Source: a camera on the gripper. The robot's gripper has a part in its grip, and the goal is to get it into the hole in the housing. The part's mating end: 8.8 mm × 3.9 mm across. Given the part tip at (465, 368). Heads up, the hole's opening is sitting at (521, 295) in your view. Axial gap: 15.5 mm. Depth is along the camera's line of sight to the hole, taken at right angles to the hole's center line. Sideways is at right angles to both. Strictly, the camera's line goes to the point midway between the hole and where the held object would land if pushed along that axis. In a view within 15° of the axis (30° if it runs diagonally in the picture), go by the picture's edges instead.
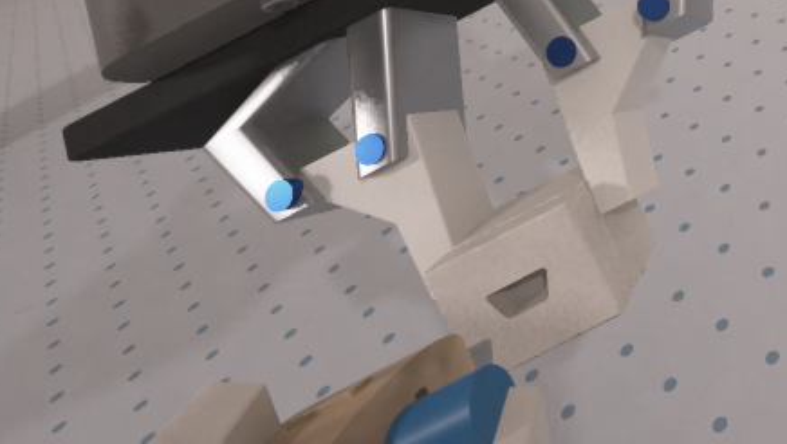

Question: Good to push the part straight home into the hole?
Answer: No. Tilt the part's back end 9° right, pivoting on its tip. Then push it straight in.
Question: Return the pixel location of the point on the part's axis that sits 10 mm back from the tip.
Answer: (402, 426)
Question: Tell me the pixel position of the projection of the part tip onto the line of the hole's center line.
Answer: (465, 368)
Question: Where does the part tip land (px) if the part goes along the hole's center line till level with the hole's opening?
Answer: (521, 295)
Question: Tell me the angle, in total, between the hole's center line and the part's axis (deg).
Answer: 9
